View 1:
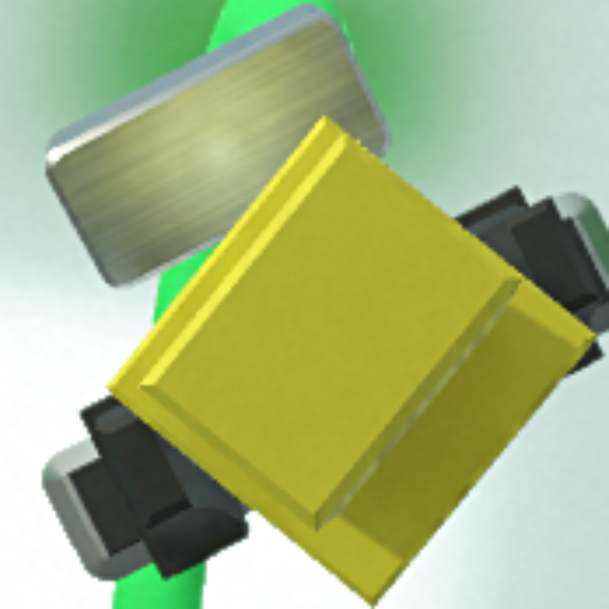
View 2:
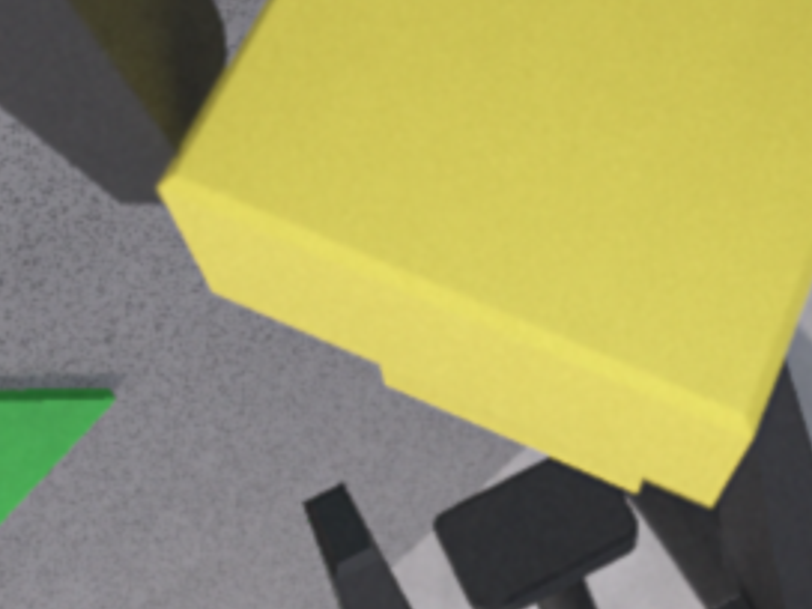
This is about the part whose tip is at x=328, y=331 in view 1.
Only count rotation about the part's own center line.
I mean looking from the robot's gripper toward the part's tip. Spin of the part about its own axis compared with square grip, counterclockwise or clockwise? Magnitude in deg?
24° clockwise

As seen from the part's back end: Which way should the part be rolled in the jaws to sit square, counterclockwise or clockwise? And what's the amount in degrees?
24° counterclockwise

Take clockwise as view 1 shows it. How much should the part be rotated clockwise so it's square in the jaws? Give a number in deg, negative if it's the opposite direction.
24
